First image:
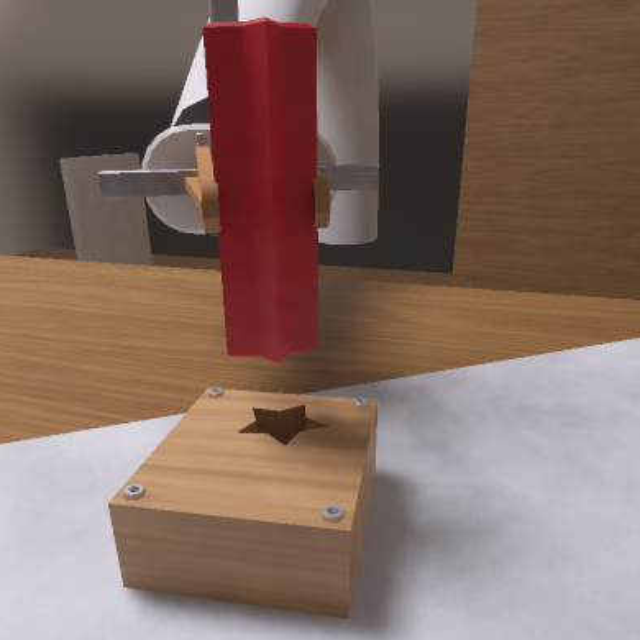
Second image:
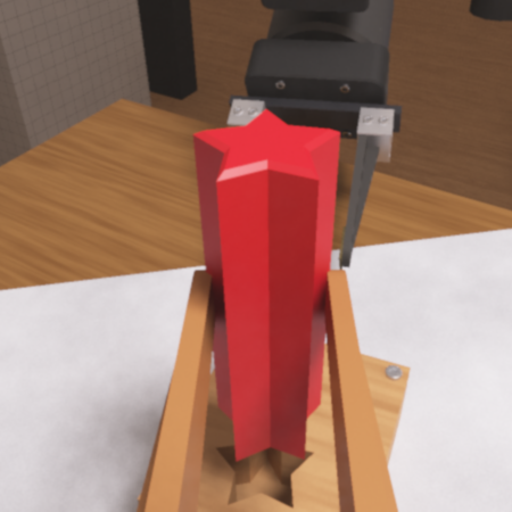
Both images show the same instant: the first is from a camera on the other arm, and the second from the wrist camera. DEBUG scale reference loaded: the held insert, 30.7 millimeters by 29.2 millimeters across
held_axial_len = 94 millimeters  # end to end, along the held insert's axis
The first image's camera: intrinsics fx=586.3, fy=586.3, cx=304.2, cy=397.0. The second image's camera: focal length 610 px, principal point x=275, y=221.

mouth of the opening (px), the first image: x=281, y=422
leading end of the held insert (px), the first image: x=271, y=349
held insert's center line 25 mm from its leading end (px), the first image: x=268, y=276
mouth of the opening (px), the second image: x=263, y=465
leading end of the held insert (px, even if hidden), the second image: x=269, y=422
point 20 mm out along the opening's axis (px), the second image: x=262, y=428
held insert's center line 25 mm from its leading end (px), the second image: x=269, y=366
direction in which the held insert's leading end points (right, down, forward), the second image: [0.00, 0.80, 0.60]
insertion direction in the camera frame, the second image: [0.00, 0.80, 0.60]
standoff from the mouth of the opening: 26.9 mm
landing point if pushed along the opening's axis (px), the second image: x=270, y=472
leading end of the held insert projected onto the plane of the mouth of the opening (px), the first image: x=274, y=419
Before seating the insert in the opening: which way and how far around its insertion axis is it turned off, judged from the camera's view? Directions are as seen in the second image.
counterclockwise 5°
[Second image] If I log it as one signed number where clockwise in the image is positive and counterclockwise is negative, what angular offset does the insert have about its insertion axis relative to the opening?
-5°
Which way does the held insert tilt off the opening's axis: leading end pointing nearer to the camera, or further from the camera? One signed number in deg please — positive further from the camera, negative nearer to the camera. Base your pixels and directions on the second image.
0
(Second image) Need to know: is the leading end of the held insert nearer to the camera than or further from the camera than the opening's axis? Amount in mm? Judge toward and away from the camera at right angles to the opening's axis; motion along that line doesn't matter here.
2.8 mm nearer
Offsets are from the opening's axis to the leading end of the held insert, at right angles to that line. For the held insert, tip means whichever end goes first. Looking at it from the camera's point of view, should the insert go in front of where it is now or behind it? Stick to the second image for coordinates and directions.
behind
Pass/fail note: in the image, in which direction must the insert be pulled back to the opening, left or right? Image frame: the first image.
Right
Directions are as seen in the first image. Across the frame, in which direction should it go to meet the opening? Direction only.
right
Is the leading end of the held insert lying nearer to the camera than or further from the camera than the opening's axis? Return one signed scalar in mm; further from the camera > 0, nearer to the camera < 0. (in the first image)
+2.5
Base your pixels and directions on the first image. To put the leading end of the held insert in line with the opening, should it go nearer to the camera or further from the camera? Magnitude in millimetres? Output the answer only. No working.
2.5 mm nearer
